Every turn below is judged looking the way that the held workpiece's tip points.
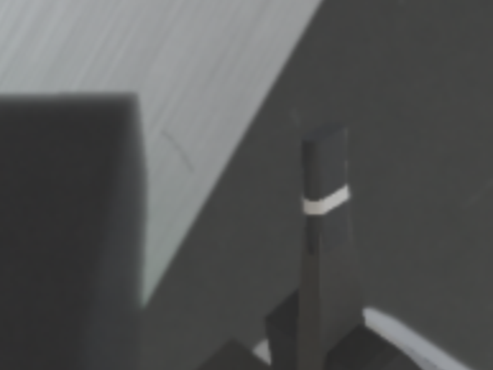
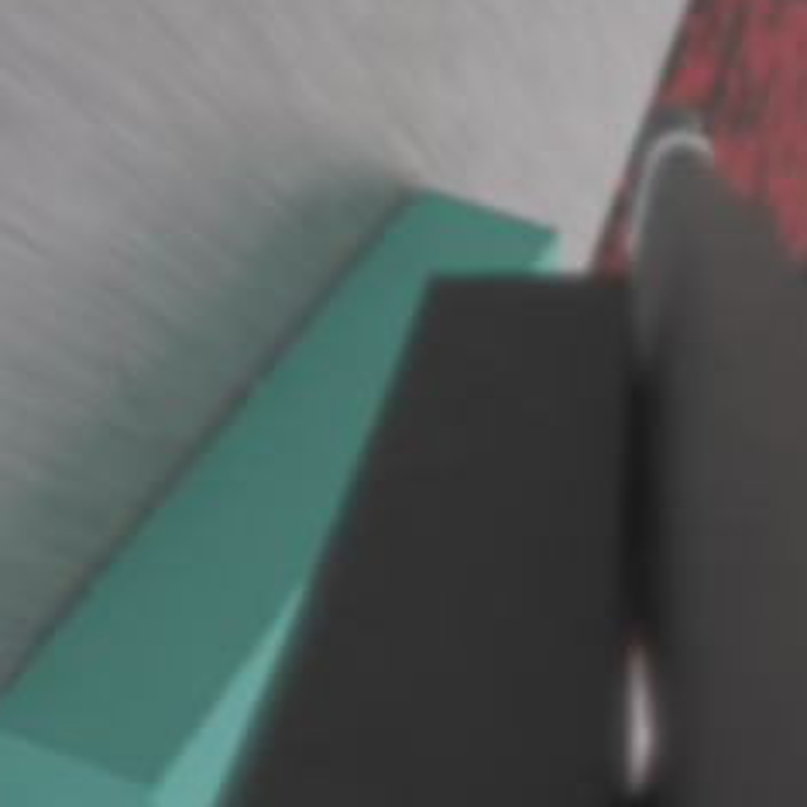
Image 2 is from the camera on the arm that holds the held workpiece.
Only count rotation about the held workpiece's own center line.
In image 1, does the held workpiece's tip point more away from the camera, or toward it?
Toward
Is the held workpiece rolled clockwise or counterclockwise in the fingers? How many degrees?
14 degrees clockwise
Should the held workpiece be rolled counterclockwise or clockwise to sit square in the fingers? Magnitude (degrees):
14 degrees counterclockwise
